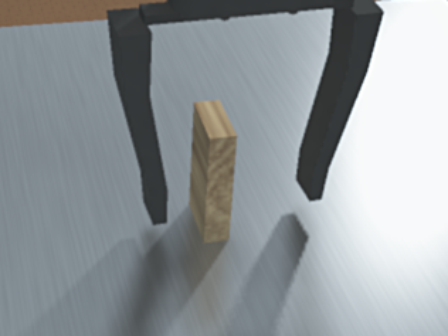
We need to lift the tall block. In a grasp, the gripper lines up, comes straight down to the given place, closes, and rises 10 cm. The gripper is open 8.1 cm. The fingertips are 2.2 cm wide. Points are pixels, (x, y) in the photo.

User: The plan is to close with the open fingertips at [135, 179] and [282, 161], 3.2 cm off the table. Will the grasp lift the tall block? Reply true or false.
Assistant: true
